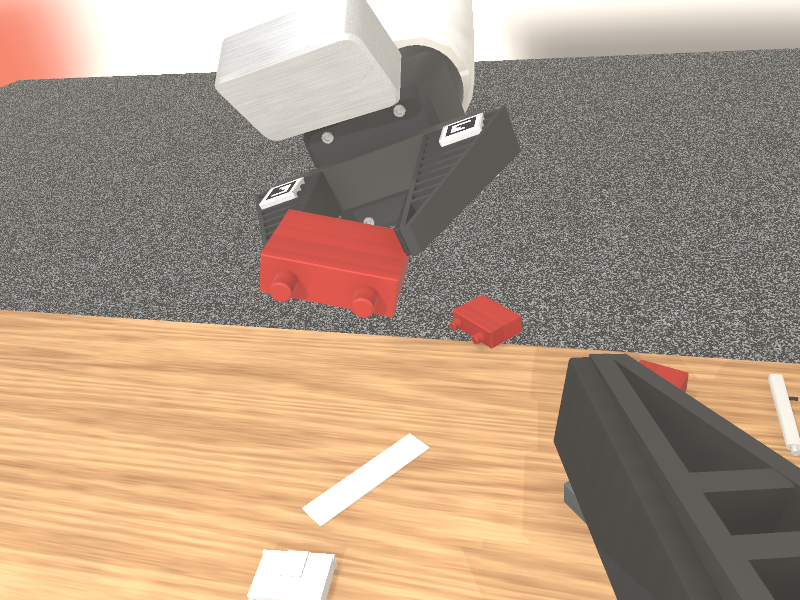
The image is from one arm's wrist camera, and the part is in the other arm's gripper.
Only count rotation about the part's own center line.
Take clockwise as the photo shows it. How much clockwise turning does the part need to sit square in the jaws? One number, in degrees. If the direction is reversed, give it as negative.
-30.5
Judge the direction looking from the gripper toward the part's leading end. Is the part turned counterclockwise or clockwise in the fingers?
Counterclockwise
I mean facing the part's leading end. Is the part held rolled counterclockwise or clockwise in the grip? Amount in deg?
Clockwise, 30.5 degrees
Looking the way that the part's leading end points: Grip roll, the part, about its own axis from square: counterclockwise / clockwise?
Counterclockwise
